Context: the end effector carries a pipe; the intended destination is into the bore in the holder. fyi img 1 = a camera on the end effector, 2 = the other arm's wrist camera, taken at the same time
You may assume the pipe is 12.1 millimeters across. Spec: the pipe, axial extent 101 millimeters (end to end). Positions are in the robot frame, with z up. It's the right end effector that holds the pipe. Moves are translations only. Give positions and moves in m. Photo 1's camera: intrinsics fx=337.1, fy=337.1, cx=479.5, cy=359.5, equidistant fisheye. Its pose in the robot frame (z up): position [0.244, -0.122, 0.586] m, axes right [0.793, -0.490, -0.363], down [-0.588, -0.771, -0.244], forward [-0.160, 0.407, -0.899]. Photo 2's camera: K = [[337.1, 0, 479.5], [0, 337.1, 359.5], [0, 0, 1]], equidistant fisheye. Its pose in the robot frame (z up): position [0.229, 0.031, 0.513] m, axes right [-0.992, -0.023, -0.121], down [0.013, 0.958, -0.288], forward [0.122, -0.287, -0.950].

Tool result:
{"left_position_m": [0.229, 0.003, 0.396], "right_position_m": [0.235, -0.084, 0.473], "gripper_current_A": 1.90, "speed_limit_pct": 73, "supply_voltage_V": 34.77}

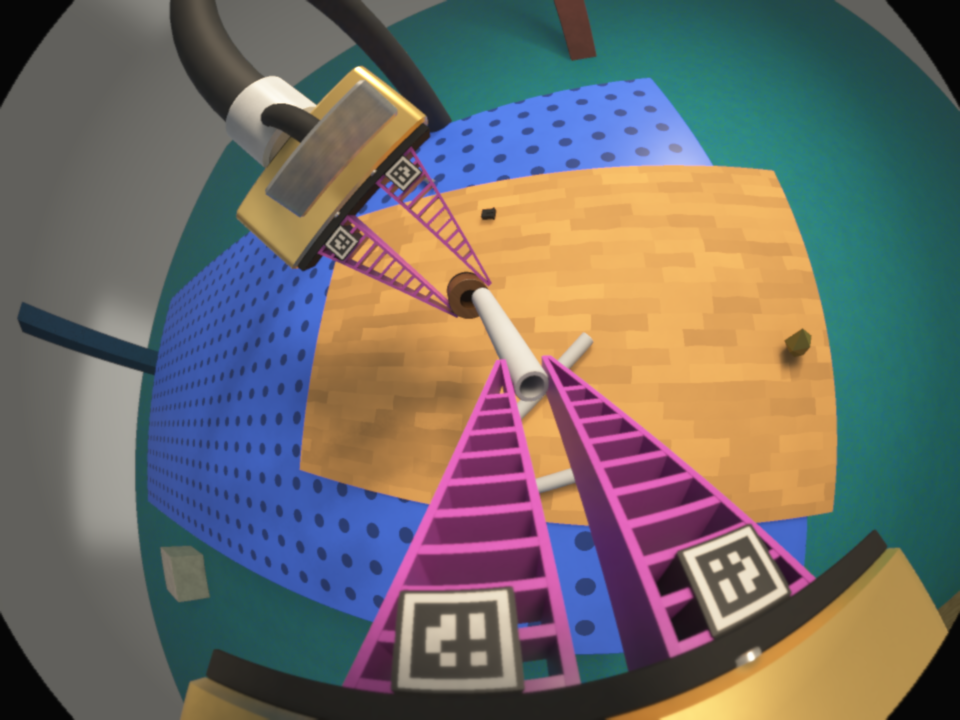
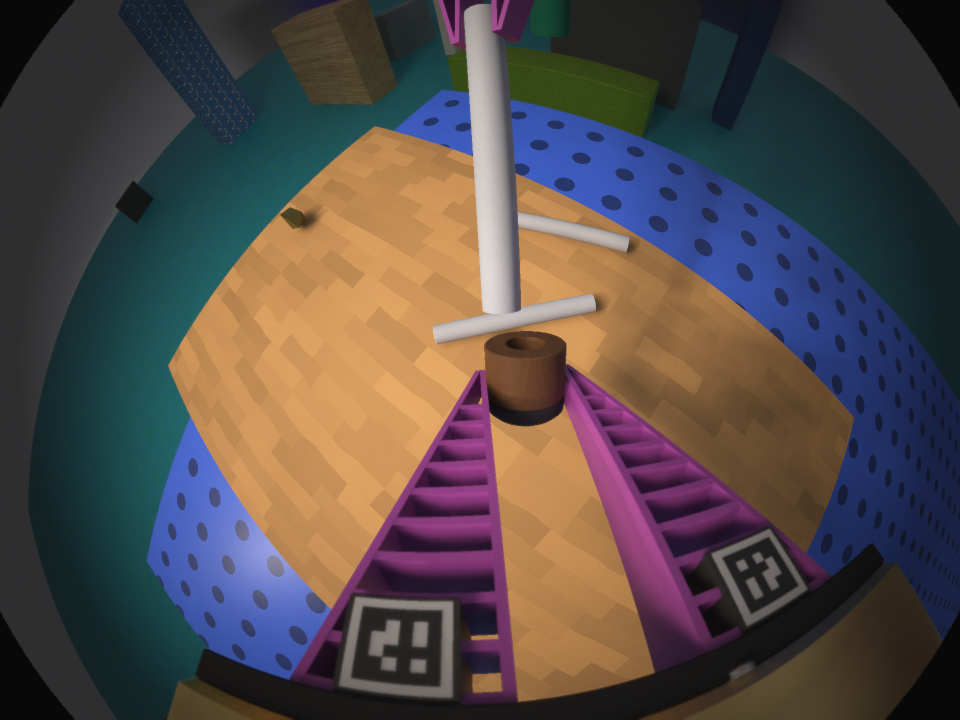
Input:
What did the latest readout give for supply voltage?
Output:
34.77 V
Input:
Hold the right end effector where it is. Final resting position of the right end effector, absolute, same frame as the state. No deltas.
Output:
[0.235, -0.084, 0.473]
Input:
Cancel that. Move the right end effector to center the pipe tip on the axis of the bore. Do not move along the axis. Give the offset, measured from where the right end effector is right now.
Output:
[-0.007, 0.000, 0.000]
